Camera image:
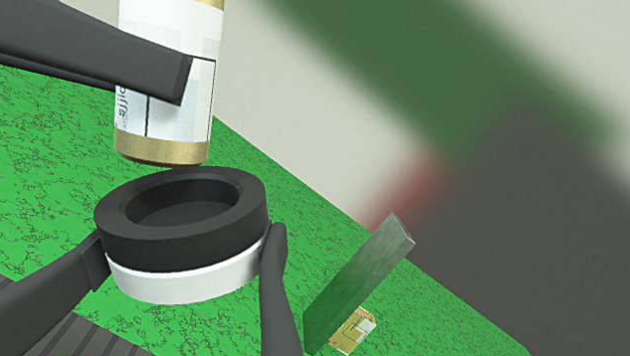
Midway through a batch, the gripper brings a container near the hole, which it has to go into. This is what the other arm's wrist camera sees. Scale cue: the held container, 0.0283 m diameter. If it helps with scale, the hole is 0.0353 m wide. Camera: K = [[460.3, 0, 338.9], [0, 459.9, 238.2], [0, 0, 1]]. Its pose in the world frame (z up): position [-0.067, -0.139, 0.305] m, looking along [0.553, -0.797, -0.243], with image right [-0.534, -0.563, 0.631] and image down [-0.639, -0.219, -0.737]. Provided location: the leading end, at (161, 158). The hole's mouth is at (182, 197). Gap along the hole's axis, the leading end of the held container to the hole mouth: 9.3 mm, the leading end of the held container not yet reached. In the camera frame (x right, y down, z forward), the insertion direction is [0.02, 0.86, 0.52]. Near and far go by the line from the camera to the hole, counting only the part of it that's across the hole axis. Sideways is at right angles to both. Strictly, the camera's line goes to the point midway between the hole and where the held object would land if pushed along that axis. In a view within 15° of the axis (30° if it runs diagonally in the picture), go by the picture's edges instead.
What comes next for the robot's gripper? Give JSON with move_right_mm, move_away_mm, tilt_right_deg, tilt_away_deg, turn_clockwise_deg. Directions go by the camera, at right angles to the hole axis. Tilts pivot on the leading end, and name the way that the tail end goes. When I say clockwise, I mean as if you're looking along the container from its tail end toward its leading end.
{"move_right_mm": 3.7, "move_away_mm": -11.6, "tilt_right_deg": -16, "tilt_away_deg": -7, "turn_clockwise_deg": 0}
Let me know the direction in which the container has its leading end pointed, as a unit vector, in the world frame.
[-0.32, -0.34, -0.88]
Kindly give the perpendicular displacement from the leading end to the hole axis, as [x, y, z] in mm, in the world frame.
[-11.6, 1.1, 3.4]
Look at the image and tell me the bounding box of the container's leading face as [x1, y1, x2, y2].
[120, 150, 200, 168]
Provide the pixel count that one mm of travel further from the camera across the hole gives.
1.3
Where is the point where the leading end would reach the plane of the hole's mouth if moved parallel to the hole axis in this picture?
(167, 185)
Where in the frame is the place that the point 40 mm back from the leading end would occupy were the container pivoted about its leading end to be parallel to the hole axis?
(129, 23)
